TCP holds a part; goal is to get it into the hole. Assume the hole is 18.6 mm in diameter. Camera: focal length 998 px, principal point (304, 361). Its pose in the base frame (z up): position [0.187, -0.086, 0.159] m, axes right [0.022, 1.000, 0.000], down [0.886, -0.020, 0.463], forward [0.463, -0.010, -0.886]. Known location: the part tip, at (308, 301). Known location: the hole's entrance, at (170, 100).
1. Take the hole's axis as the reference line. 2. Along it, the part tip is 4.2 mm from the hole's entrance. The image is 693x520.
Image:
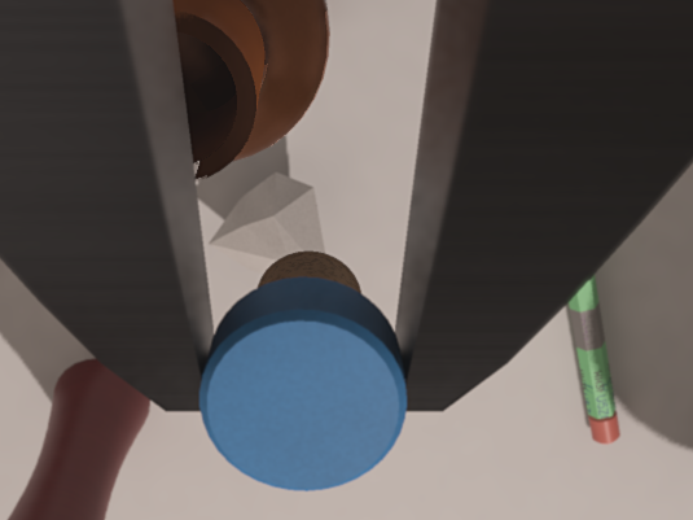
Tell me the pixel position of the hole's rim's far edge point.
(161, 164)
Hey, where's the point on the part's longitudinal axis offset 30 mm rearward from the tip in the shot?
(303, 398)
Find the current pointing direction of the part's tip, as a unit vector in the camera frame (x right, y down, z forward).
[0.03, -0.45, 0.89]
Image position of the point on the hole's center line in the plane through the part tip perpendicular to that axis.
(166, 107)
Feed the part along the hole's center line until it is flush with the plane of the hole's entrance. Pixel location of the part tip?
(308, 289)
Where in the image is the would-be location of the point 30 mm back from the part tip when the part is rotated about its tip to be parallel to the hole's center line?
(309, 402)
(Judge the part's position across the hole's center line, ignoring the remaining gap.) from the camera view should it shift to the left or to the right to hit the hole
to the left
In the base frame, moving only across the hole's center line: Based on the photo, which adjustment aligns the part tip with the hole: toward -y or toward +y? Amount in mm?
-y, 19 mm
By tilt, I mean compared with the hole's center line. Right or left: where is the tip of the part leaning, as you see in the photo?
right
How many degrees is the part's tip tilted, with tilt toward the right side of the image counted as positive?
2°
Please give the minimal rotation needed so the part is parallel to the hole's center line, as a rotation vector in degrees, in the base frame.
[-2, 1, 0]
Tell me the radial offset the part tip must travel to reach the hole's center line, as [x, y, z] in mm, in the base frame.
[-29.0, -18.6, 0.0]
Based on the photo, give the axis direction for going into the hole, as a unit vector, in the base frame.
[0.00, 0.00, -1.00]
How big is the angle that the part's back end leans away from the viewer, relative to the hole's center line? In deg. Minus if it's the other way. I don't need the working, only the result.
-1
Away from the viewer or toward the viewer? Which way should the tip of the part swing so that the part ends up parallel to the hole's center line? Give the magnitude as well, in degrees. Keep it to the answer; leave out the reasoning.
toward, 1°
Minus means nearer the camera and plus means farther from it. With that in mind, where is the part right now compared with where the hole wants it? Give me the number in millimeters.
+24 mm
